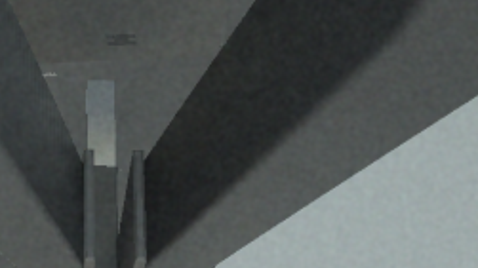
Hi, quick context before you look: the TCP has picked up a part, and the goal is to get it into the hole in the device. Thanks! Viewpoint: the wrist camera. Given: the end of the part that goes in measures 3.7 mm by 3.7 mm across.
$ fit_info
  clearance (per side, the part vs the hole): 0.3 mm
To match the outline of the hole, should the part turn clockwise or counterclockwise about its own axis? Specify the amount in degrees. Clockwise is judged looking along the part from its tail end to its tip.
Unclear from this view: probably between 10 degrees clockwise and 24 degrees counterclockwise. A closer look or another angle would help.
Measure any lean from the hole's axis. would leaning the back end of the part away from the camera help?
yes
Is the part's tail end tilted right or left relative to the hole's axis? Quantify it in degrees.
0 degrees
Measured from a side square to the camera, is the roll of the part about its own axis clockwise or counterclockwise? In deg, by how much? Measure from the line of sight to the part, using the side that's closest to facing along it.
Unclear from this view: somewhere between 15 degrees clockwise and 19 degrees counterclockwise. A closer look or another angle would help.
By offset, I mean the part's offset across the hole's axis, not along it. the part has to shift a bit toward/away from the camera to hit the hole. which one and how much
away, 2 mm
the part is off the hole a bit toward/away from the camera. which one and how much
toward, 2 mm
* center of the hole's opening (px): (121, 39)
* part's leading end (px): (100, 86)
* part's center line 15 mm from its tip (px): (101, 181)
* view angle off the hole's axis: 68 degrees
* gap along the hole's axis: 8 mm
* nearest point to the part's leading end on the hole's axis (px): (122, 89)
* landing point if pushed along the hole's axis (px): (98, 35)
